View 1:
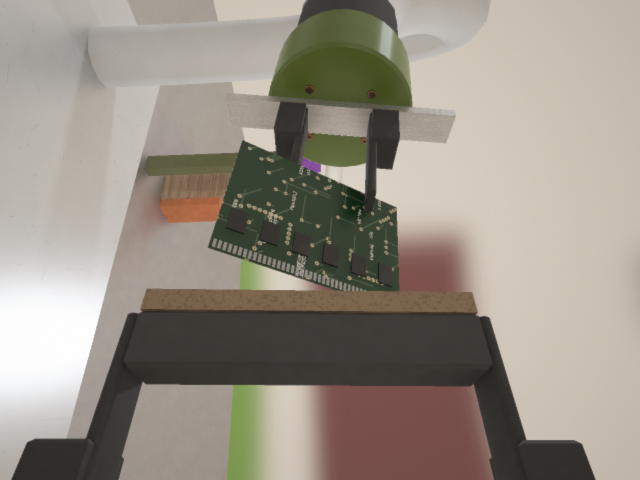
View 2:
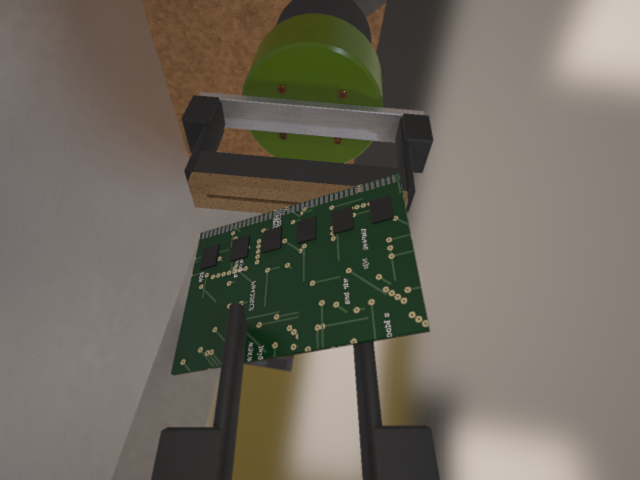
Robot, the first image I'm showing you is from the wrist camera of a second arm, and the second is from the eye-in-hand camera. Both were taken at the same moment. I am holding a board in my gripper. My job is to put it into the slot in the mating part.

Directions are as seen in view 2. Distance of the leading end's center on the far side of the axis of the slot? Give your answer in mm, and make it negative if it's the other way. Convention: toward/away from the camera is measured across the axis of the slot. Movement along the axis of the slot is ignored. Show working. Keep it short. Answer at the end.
View 2: leading end at (292, 206), slot at (297, 204)
View 1: leading end at (311, 281), slot at (310, 303)
Let g be the gap along the axis, d the offset away from view 2's camera, and s the offset to the right in view 2
s ≈ -2.1 mm
In view 2 it looks 1.1 mm out along the axis: 0.72 g + 0.69 d + 0.01 s = 1.1
In view 1 it looks 8.7 mm out along the axis: 0.88 g + 0.48 d + 0.05 s = 8.7
Solving: g = 21.2 mm, d = -20.5 mm
=> -20.5

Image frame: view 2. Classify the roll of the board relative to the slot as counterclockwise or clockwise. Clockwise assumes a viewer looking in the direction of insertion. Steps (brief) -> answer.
Across its leading end, its midline runs from (205, 232) to (393, 176)
Matched to the slot, that would run from (187, 204) to (394, 208)
So it's rolled about 26° counterclockwise
=> Counterclockwise

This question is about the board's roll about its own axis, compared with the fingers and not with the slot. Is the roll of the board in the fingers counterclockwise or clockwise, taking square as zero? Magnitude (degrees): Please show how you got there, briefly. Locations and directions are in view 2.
Across its leading end, its midline runs from (205, 232) to (393, 176)
Square in the fingers, that would run from (187, 204) to (394, 208)
So it's rolled about 26° counterclockwise
=> Counterclockwise, 26°

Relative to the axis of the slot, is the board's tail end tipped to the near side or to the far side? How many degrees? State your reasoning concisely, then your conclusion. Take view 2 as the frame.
If it were straight, the board would be seen about 47° from end-on
It's seen about 48° from end-on
Its tail end leans 48 - 47 = 1° to the far side, so its leading end points to the near side
=> Far side, 1°

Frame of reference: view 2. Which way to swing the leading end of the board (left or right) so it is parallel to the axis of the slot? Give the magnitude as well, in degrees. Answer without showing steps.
Right, 6°

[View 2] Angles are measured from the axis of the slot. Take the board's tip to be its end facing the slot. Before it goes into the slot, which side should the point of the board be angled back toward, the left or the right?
It should be angled back toward the right.
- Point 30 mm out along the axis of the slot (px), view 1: (311, 232)
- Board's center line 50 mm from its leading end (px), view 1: (322, 191)
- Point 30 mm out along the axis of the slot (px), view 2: (289, 255)
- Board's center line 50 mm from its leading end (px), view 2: (287, 324)
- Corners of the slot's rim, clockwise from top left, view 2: (209, 195), (386, 210), (385, 214), (210, 198)
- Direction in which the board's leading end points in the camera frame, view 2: [-0.02, -0.80, 0.60]
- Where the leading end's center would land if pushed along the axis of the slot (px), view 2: (298, 170)
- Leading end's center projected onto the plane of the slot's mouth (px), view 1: (311, 331)
